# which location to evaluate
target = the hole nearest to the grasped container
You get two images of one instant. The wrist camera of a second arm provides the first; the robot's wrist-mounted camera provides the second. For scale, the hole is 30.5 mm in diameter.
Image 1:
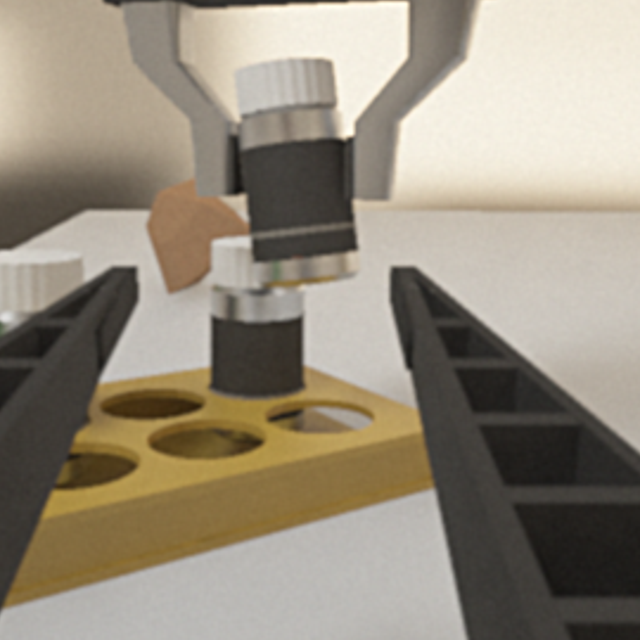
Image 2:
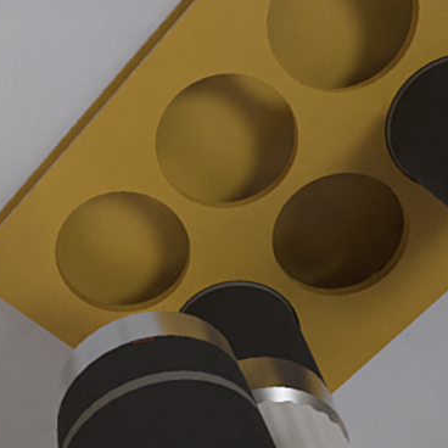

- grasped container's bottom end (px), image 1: (308, 282)
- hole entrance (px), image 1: (319, 415)
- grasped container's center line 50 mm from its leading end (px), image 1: (287, 100)
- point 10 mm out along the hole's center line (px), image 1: (320, 380)
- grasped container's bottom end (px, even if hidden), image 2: (145, 377)
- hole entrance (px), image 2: (122, 253)
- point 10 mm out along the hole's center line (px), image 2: (123, 279)
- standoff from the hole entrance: 37.1 mm
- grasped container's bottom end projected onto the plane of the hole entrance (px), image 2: (137, 252)
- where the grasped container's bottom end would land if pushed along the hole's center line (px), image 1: (307, 414)

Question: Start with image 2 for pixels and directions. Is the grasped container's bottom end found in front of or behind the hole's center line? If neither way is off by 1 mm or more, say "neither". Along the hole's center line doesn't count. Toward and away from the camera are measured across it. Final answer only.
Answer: neither

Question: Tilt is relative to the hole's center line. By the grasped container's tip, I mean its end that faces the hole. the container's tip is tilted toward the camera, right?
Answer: yes

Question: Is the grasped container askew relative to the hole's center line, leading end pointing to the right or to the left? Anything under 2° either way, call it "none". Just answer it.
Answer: left

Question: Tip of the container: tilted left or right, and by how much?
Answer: Left by 8°

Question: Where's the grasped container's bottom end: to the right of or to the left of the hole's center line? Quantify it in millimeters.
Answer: right, 3.4 mm

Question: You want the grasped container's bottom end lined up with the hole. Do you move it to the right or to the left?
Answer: left

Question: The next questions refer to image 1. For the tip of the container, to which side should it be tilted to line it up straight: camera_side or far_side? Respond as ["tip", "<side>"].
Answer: ["tip", "far_side"]

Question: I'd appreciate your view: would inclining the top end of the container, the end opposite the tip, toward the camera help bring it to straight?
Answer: Yes

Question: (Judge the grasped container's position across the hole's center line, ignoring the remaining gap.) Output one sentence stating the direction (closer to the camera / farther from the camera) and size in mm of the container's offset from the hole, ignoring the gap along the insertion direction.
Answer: The container is 0.8 mm farther from the camera.

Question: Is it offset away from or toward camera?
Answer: Away
